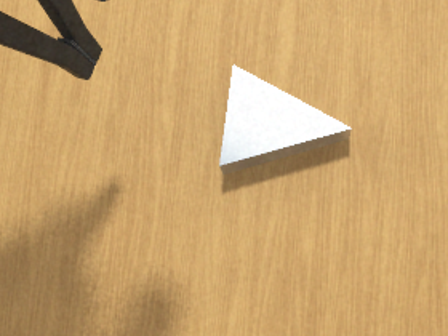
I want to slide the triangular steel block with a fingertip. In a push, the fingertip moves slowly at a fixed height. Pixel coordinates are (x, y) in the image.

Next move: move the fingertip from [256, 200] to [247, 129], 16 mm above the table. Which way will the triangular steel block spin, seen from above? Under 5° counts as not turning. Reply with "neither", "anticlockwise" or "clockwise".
clockwise
